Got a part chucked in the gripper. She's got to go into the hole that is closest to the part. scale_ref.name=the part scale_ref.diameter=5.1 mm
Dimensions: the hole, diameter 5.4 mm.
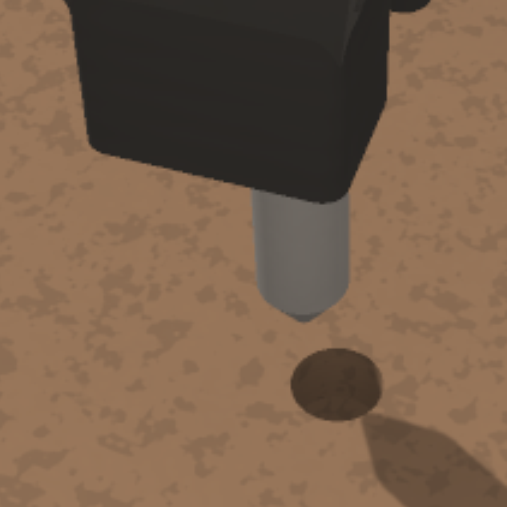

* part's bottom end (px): [304, 314]
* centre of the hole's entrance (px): [337, 384]
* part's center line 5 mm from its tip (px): [302, 255]
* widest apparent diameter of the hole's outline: 93 px
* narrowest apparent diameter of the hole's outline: 73 px
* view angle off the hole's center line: 37.7°
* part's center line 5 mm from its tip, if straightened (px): [303, 255]
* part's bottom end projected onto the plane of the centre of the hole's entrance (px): [304, 362]
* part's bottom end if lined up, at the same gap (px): [337, 336]
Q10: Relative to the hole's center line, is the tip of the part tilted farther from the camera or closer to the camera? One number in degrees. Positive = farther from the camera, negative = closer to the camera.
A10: 0.0
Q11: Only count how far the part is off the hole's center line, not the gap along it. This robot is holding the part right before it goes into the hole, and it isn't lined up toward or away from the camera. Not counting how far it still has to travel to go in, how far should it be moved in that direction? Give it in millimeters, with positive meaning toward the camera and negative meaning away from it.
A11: +1.6 mm
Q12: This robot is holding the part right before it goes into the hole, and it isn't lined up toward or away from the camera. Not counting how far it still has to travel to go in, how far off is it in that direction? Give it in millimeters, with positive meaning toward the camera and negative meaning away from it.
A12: -1.6 mm
